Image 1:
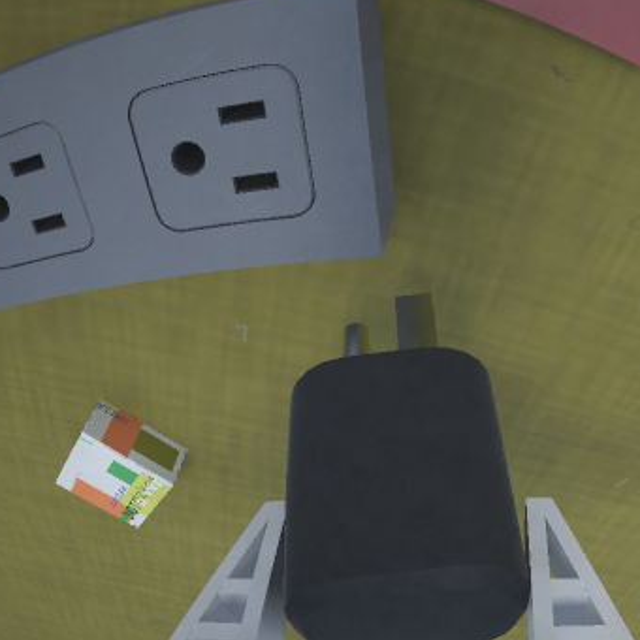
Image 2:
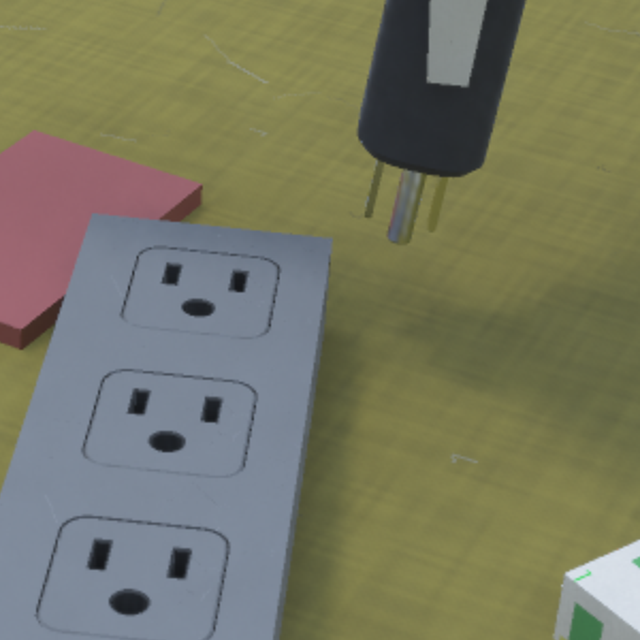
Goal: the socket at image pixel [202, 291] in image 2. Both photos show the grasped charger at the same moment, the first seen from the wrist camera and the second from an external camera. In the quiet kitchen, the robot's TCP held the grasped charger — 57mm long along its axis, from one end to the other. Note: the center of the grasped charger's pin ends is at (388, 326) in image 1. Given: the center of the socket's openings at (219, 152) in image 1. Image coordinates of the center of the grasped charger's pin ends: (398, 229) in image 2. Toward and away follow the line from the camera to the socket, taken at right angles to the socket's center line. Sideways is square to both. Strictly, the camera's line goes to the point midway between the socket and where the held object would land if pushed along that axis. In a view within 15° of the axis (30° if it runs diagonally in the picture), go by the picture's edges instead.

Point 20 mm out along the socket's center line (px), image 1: (172, 203)
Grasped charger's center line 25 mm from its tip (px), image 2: (428, 109)
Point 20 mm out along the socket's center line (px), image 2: (207, 197)
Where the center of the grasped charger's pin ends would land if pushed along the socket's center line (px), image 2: (397, 245)
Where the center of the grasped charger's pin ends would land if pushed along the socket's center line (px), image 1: (390, 315)

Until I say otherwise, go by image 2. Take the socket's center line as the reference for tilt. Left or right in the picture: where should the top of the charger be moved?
Left

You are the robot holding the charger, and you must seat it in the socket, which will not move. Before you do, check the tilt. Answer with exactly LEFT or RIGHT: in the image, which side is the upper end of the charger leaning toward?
RIGHT

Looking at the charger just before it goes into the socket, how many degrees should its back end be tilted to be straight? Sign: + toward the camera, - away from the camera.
+7°

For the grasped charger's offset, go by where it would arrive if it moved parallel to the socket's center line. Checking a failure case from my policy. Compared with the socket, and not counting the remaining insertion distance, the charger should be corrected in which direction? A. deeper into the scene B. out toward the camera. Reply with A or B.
B

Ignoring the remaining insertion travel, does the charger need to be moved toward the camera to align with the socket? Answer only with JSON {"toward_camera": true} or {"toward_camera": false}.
{"toward_camera": true}
